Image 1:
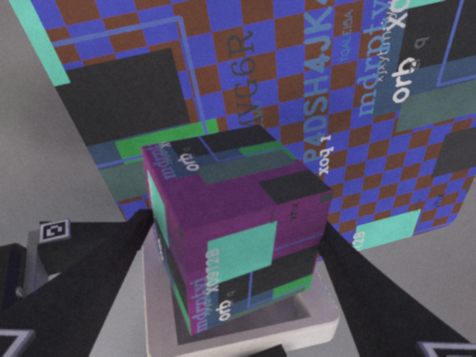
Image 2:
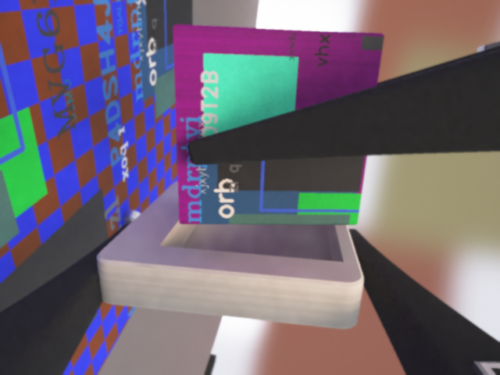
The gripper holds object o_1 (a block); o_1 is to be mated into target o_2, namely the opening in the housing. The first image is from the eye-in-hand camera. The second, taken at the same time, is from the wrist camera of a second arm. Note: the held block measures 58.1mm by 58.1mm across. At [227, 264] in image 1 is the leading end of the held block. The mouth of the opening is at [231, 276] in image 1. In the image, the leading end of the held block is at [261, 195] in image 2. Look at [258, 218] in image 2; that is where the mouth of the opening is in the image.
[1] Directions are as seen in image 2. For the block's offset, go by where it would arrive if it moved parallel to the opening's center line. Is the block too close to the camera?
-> Yes.
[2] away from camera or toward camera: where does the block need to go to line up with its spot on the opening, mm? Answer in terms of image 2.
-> away from camera, 2.6 mm
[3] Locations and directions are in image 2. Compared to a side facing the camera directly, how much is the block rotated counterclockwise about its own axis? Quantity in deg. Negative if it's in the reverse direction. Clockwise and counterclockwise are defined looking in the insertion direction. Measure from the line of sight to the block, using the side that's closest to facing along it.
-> 6
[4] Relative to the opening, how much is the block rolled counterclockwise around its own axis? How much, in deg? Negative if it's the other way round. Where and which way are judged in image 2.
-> 11
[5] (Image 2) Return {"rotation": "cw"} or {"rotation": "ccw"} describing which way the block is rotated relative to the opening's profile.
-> {"rotation": "ccw"}
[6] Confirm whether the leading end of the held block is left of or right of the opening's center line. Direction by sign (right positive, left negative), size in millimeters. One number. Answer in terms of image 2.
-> 0.8
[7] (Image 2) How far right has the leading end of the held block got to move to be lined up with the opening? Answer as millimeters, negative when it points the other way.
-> -0.8
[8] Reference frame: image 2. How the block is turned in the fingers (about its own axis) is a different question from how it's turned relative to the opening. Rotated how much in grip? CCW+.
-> +26°
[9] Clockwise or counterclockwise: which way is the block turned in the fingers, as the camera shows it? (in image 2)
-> counterclockwise
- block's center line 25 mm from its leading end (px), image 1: [228, 227]
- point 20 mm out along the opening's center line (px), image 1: [232, 249]
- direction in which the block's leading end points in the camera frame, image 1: [-0.04, 0.80, 0.59]
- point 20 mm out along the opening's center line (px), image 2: [260, 171]
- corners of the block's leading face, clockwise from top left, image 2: [194, 174], [314, 176], [354, 224], [181, 224]
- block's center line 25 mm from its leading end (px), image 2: [264, 132]
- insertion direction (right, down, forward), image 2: [-0.03, 0.94, 0.33]
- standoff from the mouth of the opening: 10.9 mm
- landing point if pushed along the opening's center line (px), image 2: [260, 220]
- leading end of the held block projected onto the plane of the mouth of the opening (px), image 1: [227, 278]
